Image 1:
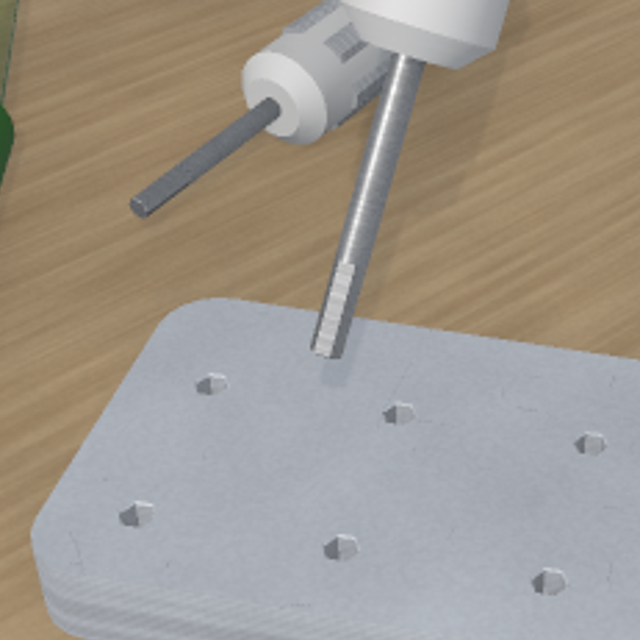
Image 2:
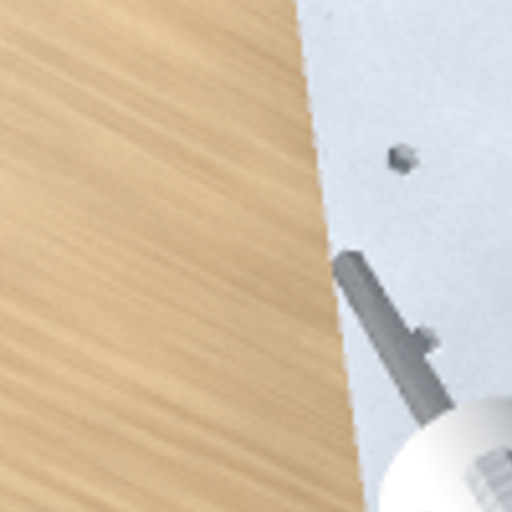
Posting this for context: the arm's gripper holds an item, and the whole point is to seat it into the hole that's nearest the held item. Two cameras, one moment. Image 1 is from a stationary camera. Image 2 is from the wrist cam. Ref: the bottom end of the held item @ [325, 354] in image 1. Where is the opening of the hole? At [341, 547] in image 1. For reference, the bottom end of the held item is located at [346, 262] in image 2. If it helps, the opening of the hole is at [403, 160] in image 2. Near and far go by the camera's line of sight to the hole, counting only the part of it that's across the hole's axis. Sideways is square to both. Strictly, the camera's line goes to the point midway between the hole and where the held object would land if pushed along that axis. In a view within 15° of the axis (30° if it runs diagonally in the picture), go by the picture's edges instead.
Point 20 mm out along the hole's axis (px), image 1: [329, 413]
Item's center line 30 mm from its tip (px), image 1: [405, 71]
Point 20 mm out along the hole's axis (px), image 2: [360, 232]
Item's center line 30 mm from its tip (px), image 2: [453, 443]
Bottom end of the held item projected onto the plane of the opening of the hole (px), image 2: [407, 158]
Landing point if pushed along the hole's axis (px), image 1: [341, 543]
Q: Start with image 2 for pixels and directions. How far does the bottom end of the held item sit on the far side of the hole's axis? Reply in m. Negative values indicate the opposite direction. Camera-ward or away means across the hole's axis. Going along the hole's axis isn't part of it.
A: 0.000
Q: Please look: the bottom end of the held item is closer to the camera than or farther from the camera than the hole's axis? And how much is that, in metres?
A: 0.000 m
